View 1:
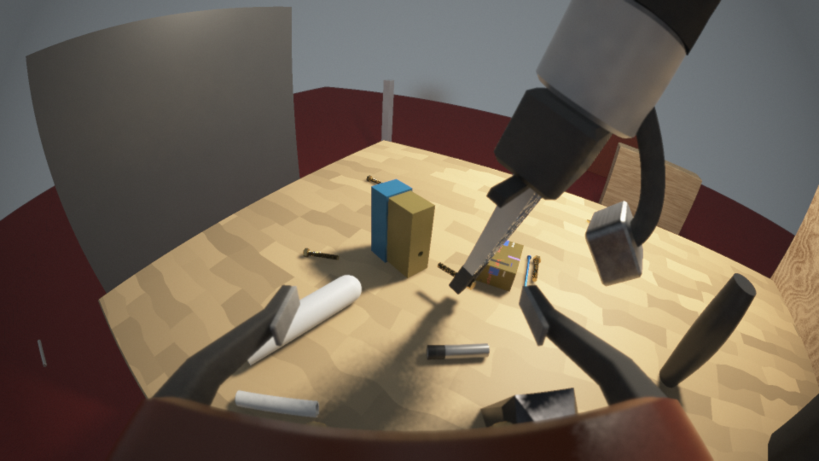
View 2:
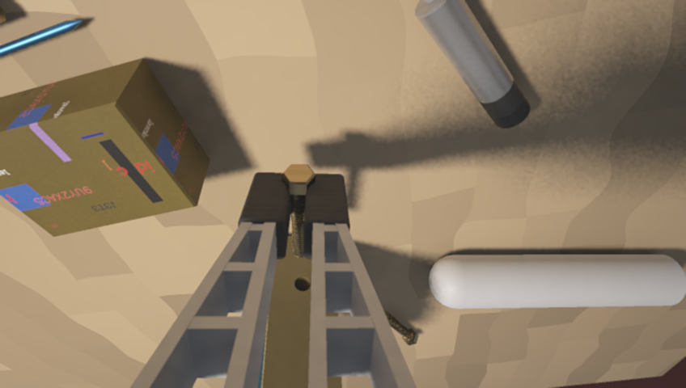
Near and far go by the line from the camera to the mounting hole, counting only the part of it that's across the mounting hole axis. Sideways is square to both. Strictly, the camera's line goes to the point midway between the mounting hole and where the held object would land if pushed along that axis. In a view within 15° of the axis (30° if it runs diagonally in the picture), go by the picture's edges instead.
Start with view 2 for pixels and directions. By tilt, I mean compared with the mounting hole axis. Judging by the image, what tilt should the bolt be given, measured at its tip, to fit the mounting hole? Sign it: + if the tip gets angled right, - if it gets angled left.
-7.1°

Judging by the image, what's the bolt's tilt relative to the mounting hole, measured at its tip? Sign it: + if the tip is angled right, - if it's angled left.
7.1°

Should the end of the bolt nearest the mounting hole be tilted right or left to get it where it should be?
left

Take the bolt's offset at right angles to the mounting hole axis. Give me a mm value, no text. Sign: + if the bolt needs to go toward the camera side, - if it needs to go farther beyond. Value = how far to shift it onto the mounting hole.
-0.6

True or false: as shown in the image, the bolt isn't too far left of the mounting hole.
False
